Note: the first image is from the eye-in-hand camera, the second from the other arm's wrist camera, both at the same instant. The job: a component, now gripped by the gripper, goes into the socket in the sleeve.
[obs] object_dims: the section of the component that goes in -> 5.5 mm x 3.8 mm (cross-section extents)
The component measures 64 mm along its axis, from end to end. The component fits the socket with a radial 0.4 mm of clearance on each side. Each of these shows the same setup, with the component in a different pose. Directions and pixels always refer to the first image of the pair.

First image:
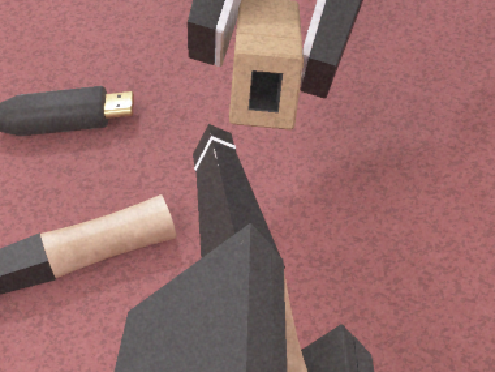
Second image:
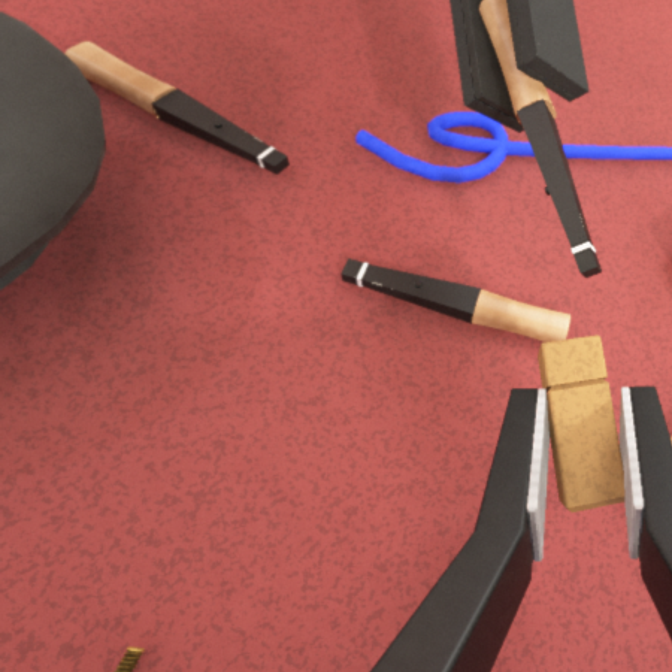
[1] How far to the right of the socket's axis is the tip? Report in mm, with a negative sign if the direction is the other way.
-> -7.8

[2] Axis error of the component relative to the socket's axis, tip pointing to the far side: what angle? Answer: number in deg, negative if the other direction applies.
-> -1
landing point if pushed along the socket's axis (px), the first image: (216, 103)
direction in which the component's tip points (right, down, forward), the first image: [-0.14, -0.60, 0.79]
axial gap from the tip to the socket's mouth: 14.6 mm

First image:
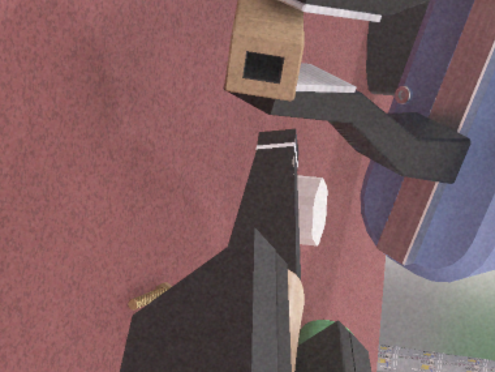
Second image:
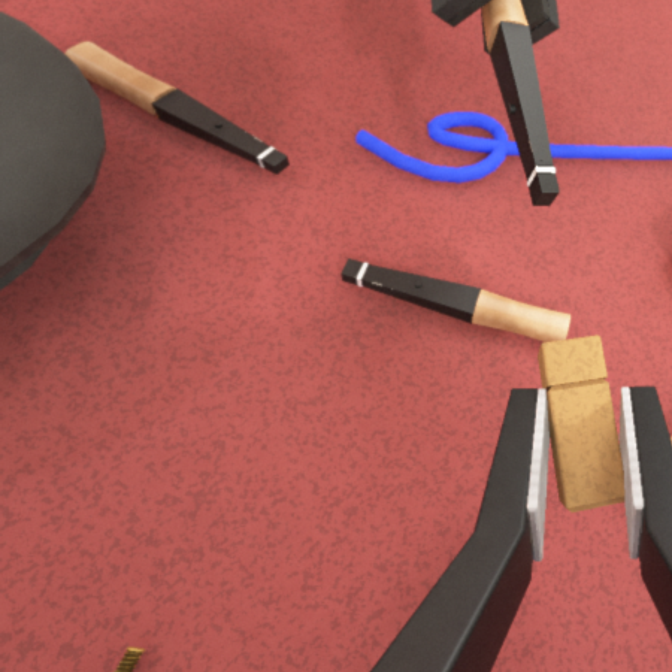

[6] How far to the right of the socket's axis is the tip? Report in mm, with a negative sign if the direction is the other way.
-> +3.3

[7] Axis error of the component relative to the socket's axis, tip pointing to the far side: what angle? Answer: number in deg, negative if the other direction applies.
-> -3
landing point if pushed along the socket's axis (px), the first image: (282, 70)
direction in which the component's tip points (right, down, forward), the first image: [0.08, -0.62, 0.78]
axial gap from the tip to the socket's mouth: 28.5 mm

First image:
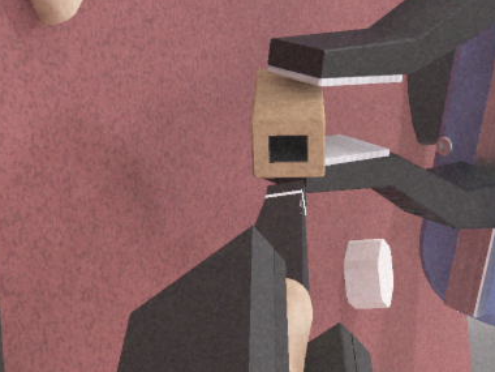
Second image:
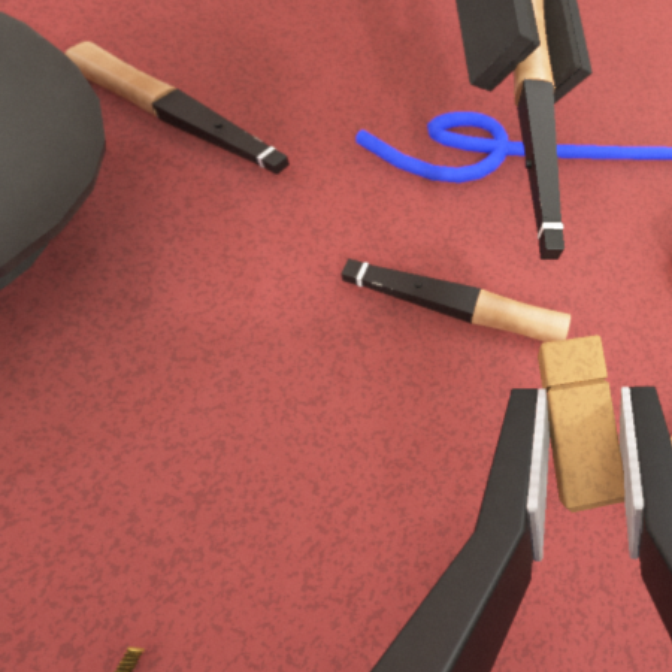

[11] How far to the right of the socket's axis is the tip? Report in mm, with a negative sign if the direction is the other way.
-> 0.0

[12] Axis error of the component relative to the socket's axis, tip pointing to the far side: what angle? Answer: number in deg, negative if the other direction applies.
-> +3
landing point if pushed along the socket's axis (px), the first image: (288, 149)
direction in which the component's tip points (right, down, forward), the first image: [0.09, -0.47, 0.88]
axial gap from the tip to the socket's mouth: 18.4 mm
